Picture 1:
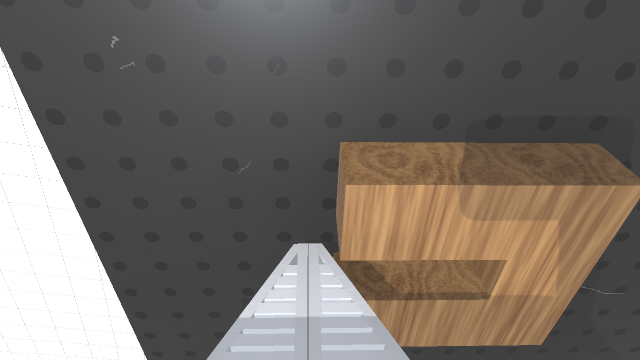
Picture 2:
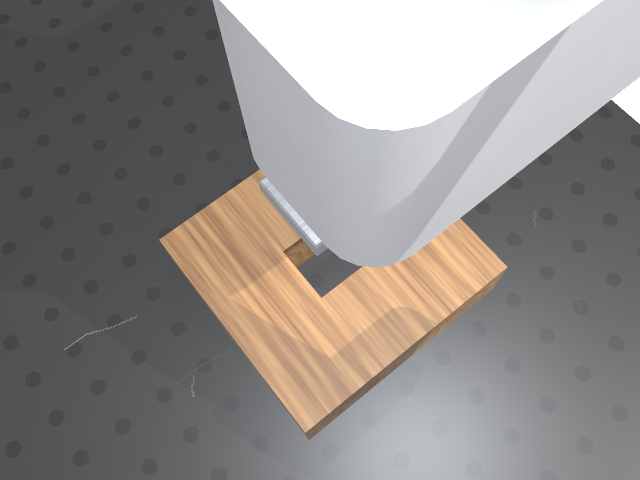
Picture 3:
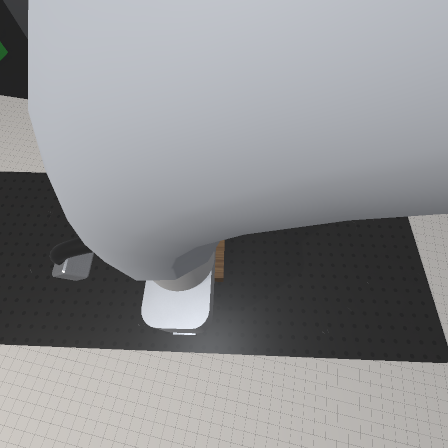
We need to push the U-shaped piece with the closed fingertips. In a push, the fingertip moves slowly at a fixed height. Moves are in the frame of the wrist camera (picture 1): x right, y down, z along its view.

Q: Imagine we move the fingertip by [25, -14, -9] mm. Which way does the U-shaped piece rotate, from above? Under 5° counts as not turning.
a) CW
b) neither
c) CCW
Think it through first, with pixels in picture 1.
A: The push goes from [308, 248] to [387, 209].
In picture 1, it goes mostly right.
The center of mass is at [460, 255]. Projected to the push's height, it's at [456, 246].
The push's line passes above the center of mass.
Pushing right, above the center of mass, turns it clockwise.
Answer: a
